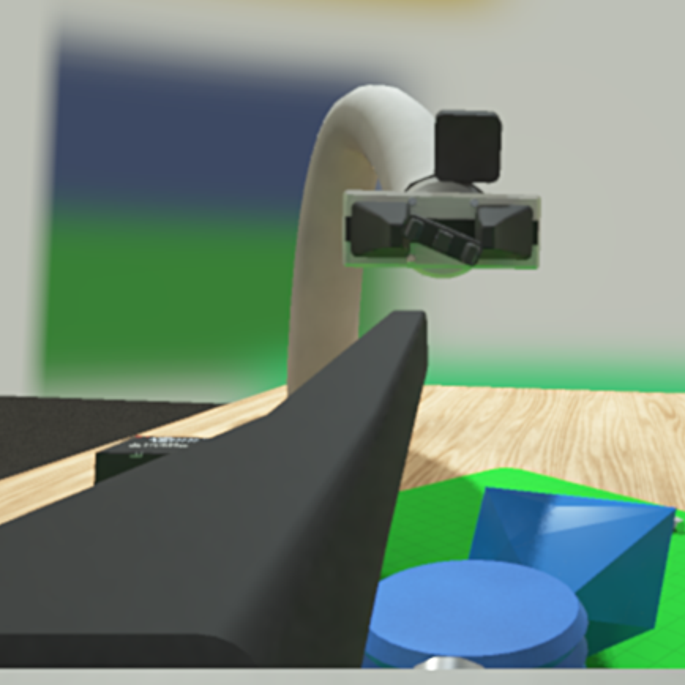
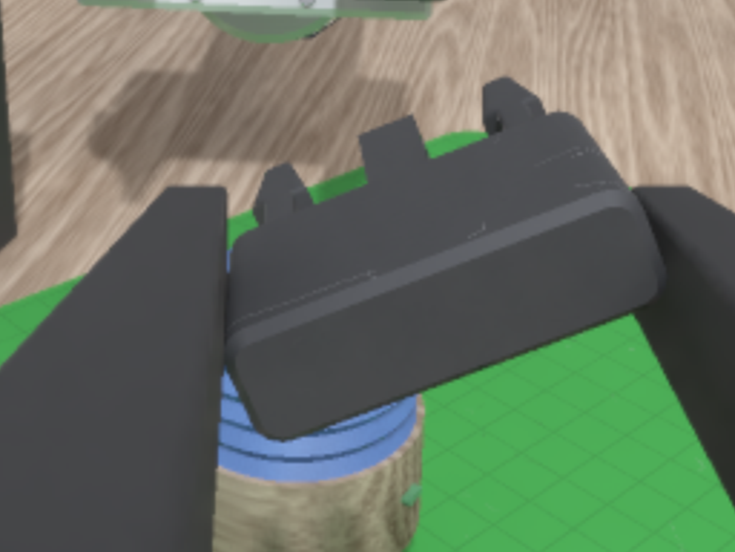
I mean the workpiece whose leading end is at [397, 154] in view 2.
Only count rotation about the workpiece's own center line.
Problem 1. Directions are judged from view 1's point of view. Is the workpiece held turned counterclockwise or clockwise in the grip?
clockwise
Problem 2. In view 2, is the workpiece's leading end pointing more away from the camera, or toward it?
away
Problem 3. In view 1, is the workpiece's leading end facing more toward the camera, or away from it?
toward
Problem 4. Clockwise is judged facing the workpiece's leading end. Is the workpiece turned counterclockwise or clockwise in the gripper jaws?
clockwise
